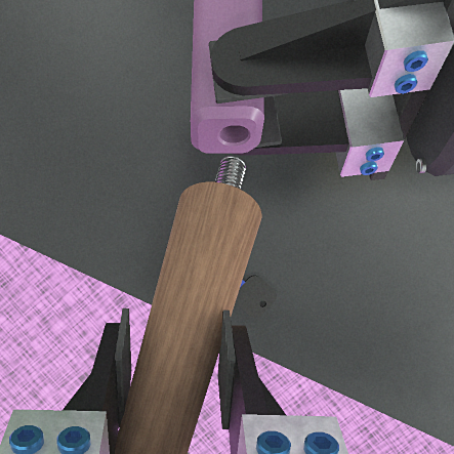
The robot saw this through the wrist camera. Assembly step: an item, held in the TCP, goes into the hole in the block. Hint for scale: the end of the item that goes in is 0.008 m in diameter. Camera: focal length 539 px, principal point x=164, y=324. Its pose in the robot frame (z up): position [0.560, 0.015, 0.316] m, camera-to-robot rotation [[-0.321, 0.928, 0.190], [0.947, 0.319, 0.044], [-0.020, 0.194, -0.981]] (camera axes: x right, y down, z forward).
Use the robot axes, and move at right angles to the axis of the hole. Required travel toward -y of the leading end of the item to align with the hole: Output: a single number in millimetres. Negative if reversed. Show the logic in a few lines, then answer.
Move to the right ≈ 0.2 mm, along [-0.34, 0.93, 0.10]
Move further from the camera ≈ -1.4 mm, along [0.42, 0.25, -0.87]
y: 0.2 × 0.93 + -1.4 × 0.25 = -0.2 mm
=> 0.2
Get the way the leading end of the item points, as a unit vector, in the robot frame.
[-0.83, -0.01, -0.56]
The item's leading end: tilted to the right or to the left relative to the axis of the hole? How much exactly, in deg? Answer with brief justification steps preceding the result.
Leading end at x=233, y=164
50 mm back along its center line: x=191, y=308
If it were straight, that would be at x=232, y=322
The difference has a component of 40.3 px to the left
At about 3.71 px/mm, that's 40.3 / 3.71 = 10.9 mm
Its rear end leans asin(10.9 / 50) = 13° that way, so its leading end points to the right
=> Right, 13°
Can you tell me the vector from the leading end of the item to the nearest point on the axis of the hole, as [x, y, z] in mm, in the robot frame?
[-0.7, -0.2, 1.3]
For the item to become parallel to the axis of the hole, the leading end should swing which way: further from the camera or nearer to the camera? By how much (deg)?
Nearer, 8°
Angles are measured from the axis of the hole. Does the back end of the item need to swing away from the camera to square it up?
Yes
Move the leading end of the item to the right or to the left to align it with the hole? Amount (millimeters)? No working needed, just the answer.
Right, 0.2 mm
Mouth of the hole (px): x=234, y=136
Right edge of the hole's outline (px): x=248, y=135
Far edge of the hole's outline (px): x=234, y=144
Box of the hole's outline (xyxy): [219, 126, 248, 144]
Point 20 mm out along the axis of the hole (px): x=233, y=193
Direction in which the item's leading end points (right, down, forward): [0.27, -0.88, 0.39]
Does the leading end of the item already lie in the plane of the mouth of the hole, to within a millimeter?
No
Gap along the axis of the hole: 9.2 mm
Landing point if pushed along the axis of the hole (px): x=233, y=138
